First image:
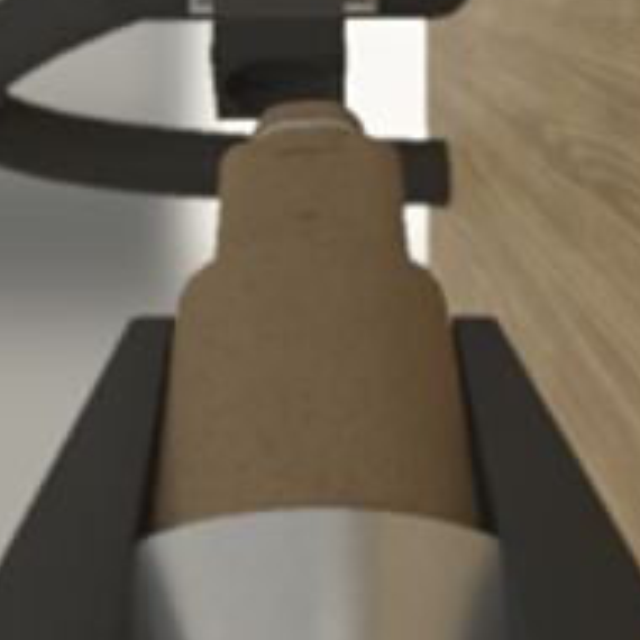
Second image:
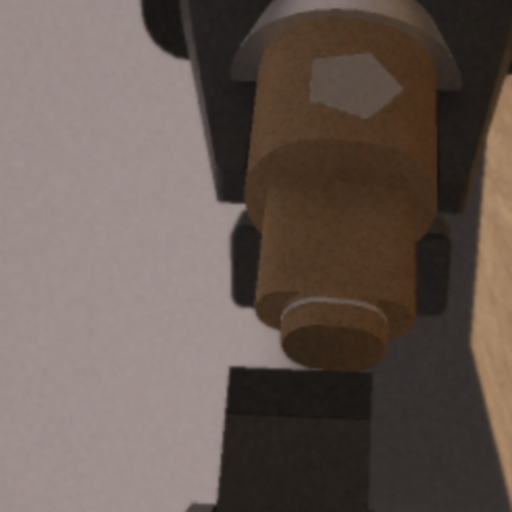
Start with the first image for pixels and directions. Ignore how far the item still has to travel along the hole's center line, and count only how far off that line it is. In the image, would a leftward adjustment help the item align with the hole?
Yes

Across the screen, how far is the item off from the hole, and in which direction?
4.7 mm to the right

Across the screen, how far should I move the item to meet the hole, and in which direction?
4.7 mm to the left

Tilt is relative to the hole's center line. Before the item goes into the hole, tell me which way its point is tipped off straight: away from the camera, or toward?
Away

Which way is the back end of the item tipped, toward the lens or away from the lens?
Toward the lens

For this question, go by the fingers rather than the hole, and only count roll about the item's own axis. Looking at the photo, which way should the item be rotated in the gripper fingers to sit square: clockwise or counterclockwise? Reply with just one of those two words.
clockwise

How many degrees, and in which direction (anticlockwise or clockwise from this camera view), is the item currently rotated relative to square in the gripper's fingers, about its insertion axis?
4°, anticlockwise

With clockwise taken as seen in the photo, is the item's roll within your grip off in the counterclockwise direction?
Yes

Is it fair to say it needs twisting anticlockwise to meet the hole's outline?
No

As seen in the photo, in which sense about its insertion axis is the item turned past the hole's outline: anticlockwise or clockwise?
anticlockwise

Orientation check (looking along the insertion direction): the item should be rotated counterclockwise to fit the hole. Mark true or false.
False
